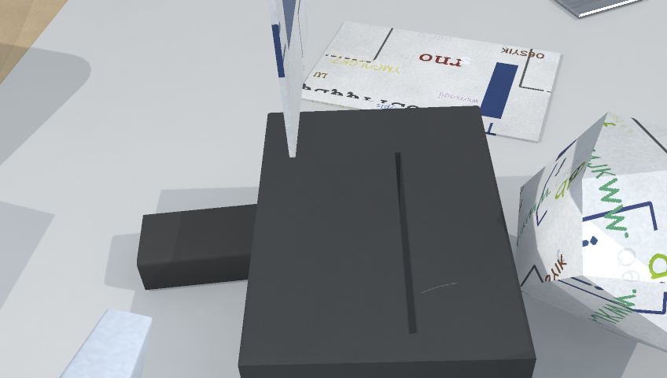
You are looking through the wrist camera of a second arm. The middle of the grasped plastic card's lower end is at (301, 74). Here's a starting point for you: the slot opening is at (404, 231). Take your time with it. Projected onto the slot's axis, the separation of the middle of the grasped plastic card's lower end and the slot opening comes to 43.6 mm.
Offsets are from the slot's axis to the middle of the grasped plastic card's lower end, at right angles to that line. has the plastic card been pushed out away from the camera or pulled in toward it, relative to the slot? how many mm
pulled in toward the camera, 1.4 mm

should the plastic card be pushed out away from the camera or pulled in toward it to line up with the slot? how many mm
pushed out away from the camera, 1.4 mm

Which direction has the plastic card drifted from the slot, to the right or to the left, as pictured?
It has drifted to the left.

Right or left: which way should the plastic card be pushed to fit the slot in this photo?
It should be pushed to the right.

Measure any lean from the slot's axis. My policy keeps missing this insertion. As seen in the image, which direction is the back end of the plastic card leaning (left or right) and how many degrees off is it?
Left, 2 degrees

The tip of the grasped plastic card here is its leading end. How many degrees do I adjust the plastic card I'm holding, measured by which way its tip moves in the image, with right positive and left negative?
-2°

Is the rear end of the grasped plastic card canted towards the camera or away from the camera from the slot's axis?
Away
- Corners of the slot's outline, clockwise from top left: (395, 154), (400, 153), (416, 329), (409, 329)
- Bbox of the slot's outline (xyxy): [395, 153, 416, 329]
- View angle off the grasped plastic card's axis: 63 degrees
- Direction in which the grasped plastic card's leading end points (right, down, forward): [0.07, 0.80, 0.59]
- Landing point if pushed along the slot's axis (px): (317, 238)
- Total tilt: 7 degrees
